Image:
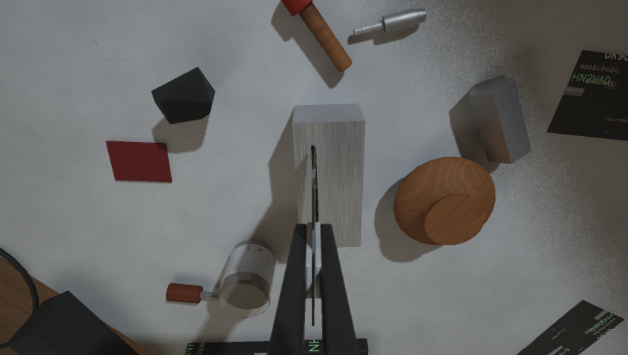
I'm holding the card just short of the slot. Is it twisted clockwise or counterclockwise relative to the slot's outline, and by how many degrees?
Clockwise, 2 degrees.

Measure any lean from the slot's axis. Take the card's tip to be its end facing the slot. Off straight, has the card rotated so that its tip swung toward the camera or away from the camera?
Away from the camera

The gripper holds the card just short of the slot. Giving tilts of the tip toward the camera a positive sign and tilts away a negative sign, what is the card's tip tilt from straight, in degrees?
-12°

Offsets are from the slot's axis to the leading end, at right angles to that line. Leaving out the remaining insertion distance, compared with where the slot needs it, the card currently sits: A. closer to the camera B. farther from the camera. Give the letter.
A

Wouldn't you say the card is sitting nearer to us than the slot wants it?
Yes

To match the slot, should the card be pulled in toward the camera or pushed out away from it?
Pushed out
